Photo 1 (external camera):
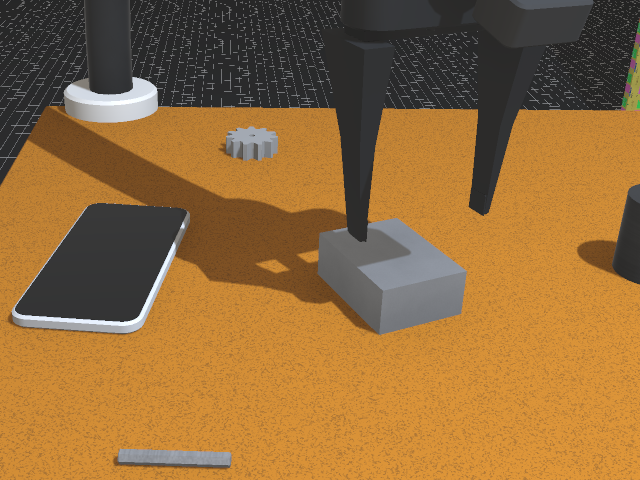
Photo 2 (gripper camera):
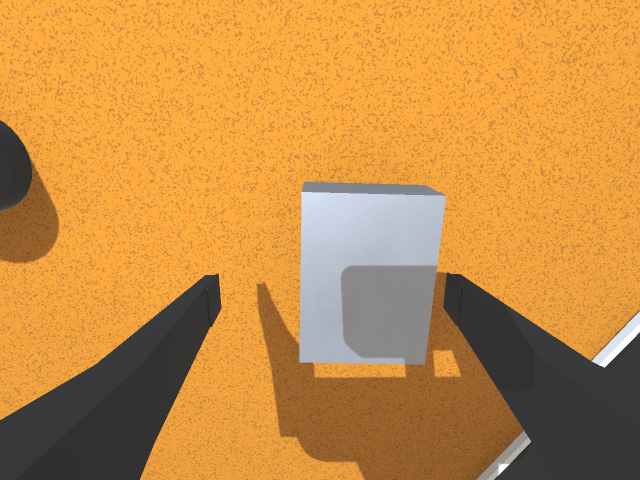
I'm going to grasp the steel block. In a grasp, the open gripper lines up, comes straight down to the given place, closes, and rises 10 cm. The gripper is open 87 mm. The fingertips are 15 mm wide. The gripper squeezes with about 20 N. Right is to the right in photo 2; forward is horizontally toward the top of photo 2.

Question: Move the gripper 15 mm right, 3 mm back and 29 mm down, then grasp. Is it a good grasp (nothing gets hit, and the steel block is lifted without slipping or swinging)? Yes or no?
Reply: Yes

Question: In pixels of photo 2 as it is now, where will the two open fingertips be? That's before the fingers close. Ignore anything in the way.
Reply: [268, 270] and [454, 269]

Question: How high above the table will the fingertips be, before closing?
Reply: 20 mm

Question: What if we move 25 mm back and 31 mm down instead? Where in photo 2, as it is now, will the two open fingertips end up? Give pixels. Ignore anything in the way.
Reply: [240, 311] and [418, 311]

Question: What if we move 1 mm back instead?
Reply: [220, 293] and [444, 292]

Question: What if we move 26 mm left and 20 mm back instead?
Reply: [159, 336] and [375, 335]

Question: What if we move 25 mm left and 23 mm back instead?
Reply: [163, 343] and [378, 341]

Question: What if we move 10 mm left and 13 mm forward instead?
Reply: [190, 260] and [421, 259]

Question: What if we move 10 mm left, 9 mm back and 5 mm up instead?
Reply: [192, 319] and [420, 318]

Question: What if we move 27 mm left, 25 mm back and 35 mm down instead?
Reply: [187, 307] and [362, 306]
